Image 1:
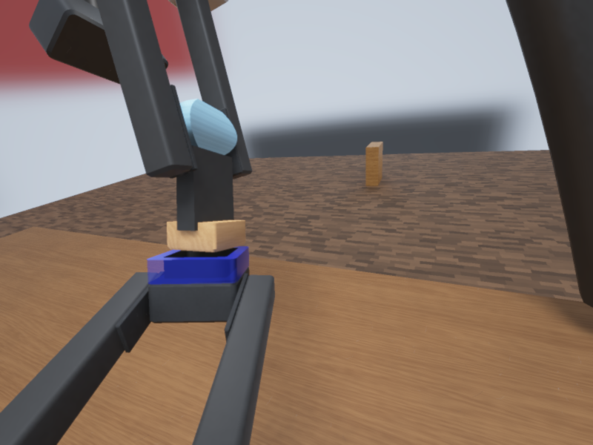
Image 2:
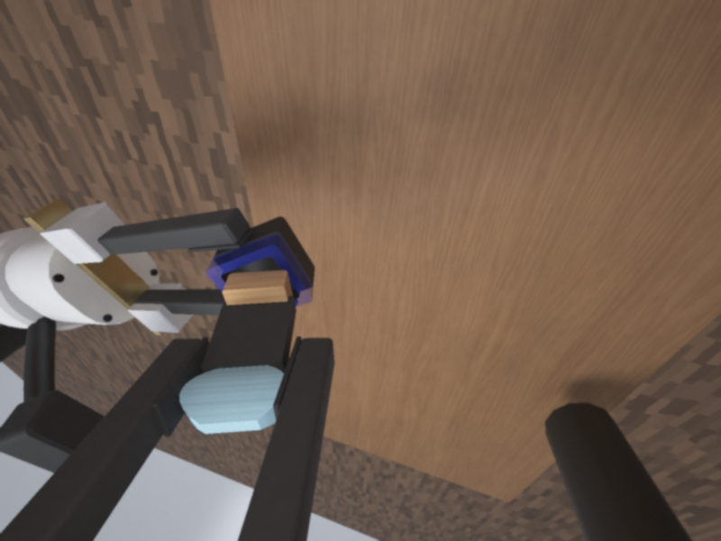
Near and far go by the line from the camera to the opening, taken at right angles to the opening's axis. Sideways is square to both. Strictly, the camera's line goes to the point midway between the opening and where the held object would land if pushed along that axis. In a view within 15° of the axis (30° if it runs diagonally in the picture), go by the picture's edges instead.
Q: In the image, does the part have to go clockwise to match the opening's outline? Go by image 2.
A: No.
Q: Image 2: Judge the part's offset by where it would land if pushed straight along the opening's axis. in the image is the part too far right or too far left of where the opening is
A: too far right
